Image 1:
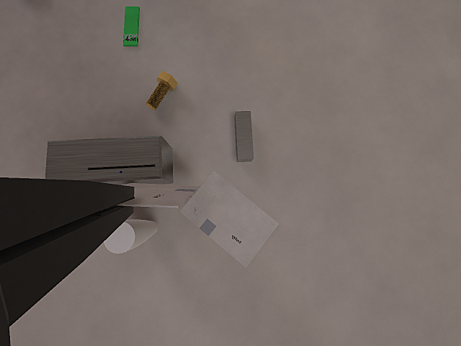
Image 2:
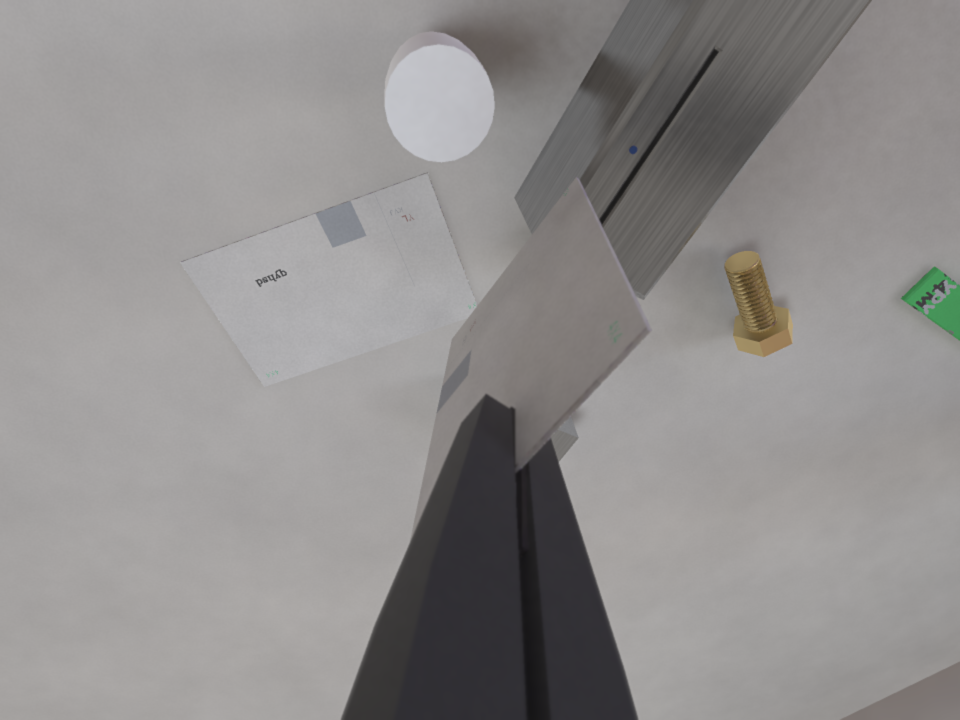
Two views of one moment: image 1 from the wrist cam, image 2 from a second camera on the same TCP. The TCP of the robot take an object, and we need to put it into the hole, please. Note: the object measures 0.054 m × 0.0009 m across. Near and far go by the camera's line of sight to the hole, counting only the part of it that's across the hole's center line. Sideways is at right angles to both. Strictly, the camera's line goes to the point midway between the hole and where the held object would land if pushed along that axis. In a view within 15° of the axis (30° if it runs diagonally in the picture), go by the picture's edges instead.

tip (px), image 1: (166, 185)
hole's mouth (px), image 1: (121, 167)
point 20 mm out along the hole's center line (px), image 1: (108, 162)
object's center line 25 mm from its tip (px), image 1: (156, 188)
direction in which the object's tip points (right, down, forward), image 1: [-0.04, -0.03, 1.00]
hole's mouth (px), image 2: (645, 157)
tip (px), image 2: (511, 264)
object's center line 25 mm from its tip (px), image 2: (510, 301)
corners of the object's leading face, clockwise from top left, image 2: (572, 181), (575, 183), (457, 336), (454, 335)
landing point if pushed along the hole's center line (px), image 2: (507, 255)
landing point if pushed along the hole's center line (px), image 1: (168, 185)

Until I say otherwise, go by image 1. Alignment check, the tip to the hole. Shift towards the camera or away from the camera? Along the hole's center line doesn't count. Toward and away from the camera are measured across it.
away

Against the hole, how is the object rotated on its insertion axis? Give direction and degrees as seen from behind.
Clockwise 6°

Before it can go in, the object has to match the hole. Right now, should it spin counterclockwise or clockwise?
counterclockwise

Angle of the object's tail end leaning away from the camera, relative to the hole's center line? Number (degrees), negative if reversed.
-4

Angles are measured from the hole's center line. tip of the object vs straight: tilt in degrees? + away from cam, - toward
+4°

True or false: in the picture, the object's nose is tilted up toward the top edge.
True

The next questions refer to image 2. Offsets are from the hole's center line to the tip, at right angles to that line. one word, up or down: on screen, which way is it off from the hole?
down

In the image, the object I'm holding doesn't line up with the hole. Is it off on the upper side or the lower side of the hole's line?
lower

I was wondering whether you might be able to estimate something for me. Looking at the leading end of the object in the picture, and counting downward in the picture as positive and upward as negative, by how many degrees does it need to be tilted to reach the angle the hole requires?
-6°

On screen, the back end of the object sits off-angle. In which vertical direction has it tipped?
Up
